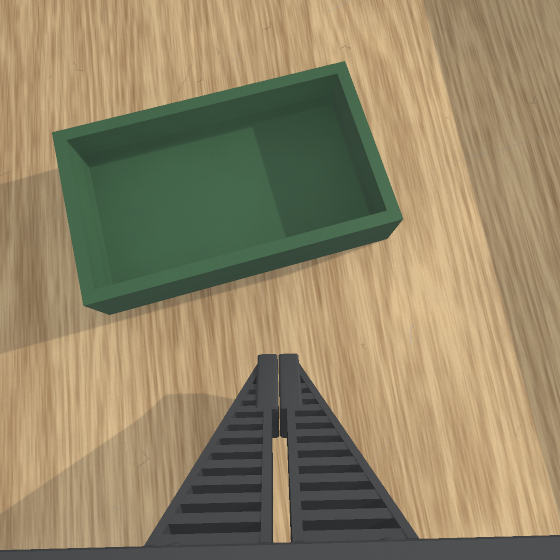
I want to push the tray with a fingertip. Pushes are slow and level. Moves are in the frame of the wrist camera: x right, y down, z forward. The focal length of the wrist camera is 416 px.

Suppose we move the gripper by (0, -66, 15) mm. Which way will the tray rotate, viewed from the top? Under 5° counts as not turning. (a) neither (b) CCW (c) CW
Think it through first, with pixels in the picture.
The push goes from (278, 368) to (277, 162).
In the picture, it goes mostly up.
The center of mass is at (228, 191). Projected to the push's height, it's at (226, 183).
The push's line passes right of the center of mass.
Pushing up, right of the center of mass, turns it counterclockwise.
Answer: b

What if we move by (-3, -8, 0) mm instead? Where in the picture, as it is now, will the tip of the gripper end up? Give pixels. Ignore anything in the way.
(268, 341)
